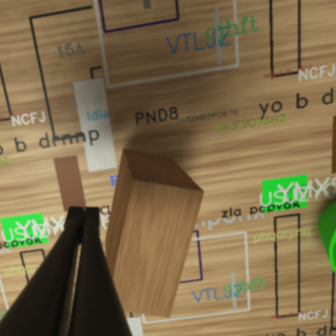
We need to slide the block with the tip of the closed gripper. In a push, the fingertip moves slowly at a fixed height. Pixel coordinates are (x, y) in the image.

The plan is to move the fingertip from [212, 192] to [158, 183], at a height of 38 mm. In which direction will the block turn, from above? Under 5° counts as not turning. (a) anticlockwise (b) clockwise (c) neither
a
